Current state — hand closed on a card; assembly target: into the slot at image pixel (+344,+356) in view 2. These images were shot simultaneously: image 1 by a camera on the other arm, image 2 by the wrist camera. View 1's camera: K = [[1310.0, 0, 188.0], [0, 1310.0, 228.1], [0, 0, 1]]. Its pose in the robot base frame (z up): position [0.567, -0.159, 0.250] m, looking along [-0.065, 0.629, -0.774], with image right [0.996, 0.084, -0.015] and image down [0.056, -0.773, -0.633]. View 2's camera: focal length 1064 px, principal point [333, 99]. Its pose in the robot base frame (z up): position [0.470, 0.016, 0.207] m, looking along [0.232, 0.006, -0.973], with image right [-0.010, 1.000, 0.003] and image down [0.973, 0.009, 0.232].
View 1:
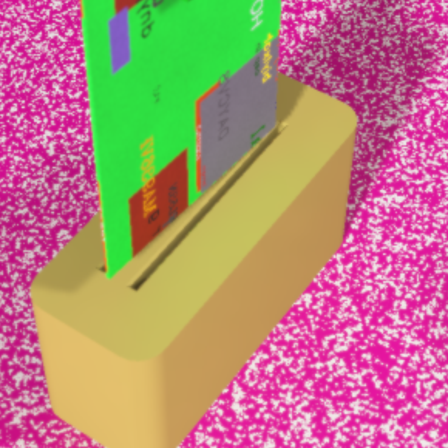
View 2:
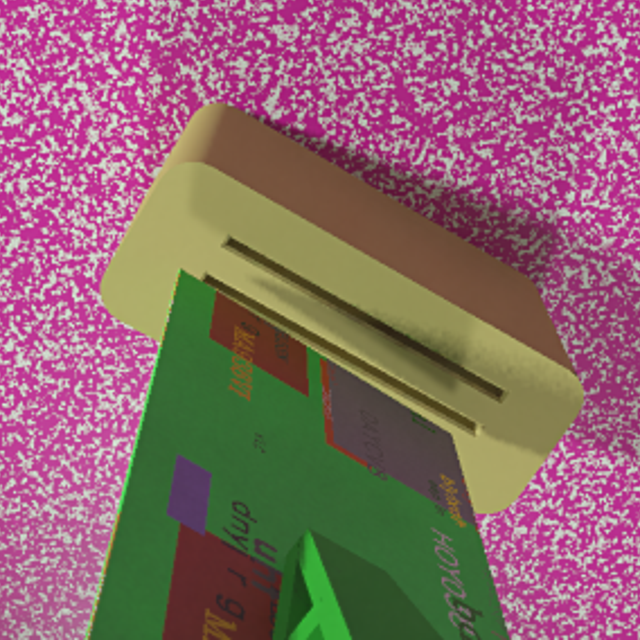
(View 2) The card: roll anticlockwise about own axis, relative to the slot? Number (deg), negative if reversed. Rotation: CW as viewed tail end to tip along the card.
-3
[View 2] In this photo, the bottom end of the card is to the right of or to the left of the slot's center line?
left
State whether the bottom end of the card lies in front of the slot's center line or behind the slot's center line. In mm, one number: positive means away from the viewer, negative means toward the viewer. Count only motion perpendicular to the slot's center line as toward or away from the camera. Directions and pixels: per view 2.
-3
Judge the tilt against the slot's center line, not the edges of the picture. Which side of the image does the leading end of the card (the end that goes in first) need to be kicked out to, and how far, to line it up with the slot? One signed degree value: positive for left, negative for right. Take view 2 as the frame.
-2°
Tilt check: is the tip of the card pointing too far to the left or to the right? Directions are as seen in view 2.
left
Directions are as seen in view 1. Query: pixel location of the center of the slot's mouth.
[211, 200]
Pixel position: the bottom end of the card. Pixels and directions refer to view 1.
[195, 198]
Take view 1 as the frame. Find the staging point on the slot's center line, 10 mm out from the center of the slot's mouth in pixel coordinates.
[211, 169]
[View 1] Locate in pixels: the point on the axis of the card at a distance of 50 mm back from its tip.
[192, 5]
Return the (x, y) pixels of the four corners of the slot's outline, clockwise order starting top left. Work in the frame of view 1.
[277, 123], [283, 126], [138, 286], [132, 282]
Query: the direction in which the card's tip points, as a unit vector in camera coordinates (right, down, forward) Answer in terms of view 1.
[0.01, 0.66, 0.75]
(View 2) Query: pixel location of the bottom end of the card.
[318, 354]
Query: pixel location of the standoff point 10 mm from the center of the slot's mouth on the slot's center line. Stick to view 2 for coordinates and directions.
[344, 385]
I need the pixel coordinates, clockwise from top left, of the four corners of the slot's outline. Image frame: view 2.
[210, 277], [477, 425], [472, 432], [206, 284]
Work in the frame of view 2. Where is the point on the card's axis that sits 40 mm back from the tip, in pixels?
[327, 499]
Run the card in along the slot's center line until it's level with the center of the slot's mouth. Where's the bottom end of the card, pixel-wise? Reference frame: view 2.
[318, 339]
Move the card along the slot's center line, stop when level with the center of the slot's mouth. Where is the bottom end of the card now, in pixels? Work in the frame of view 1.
[195, 216]
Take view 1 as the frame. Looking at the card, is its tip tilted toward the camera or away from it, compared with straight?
toward
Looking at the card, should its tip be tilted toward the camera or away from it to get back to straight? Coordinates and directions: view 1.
away
